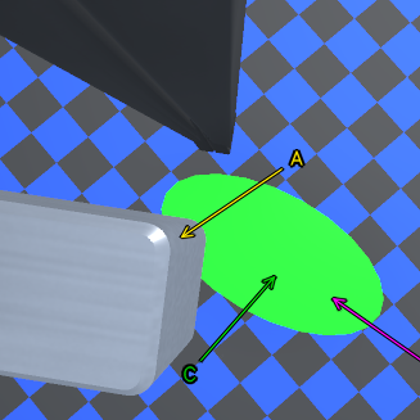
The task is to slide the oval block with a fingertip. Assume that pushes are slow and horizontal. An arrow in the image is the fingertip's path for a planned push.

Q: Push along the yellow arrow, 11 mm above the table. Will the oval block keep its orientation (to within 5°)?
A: No
